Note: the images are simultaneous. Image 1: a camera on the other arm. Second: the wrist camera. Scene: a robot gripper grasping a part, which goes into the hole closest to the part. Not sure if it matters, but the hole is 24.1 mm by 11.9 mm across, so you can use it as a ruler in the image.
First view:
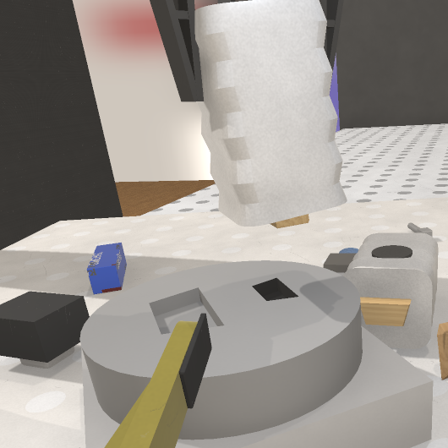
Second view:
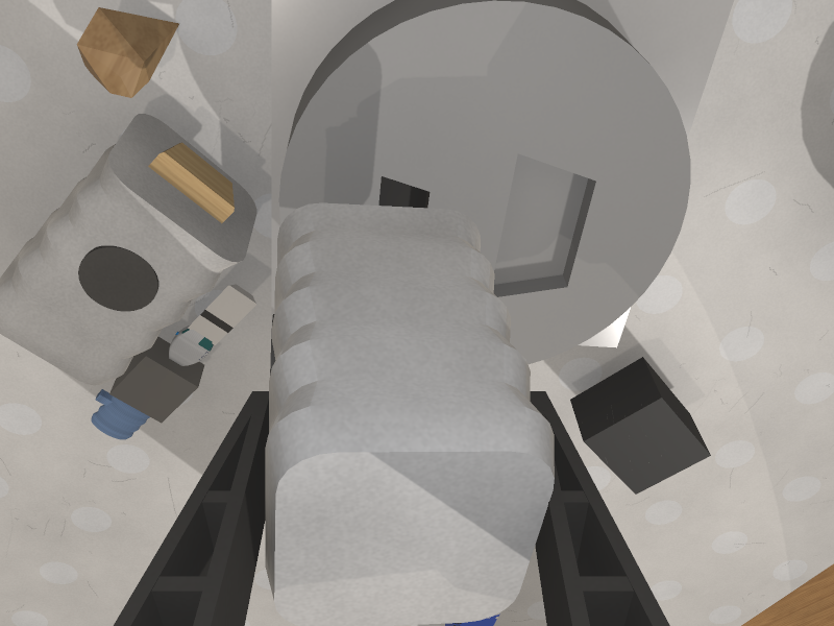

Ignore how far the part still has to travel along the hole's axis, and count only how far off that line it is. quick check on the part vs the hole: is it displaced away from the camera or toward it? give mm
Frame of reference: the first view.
away from the camera, 2.0 mm
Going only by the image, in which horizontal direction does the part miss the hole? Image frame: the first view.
Rightward
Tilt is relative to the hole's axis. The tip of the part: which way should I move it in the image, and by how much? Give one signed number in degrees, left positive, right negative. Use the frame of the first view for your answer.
4°
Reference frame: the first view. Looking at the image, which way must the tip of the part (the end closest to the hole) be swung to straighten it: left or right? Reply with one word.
left
